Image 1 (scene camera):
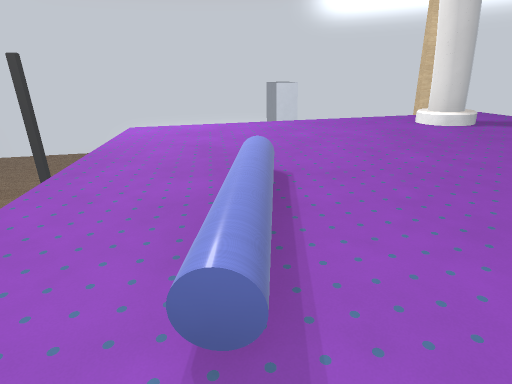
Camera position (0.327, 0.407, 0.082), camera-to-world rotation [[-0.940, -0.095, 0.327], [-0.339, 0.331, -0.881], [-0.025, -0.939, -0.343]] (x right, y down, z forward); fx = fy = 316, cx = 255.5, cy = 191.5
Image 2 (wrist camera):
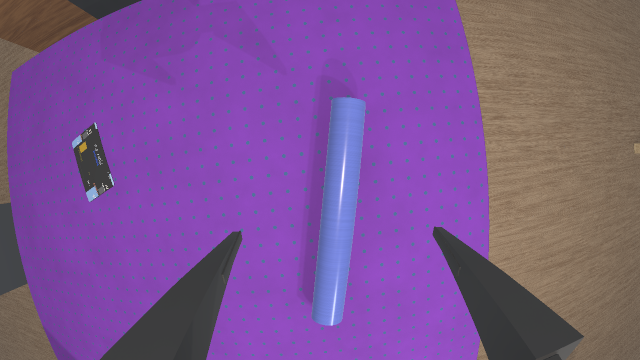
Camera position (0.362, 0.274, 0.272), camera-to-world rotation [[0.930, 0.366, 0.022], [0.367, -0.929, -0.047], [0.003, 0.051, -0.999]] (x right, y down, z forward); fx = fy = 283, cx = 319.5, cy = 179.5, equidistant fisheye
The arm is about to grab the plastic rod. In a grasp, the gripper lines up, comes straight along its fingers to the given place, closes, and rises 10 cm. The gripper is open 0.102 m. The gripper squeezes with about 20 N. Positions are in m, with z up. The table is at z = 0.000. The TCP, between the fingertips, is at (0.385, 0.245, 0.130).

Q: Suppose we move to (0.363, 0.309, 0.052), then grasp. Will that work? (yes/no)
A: no
